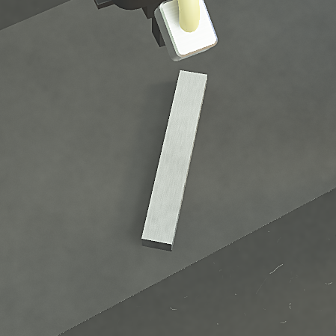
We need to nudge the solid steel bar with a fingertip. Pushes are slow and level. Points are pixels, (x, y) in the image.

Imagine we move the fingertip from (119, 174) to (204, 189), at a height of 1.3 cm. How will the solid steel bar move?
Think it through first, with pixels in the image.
In the image, it goes mostly right.
The center of mass is at (176, 156).
The push's line passes below the center of mass.
Pushing right, below the center of mass, turns it counterclockwise.
Answer: It slides, and turns counterclockwise by about 30° (seen from above).
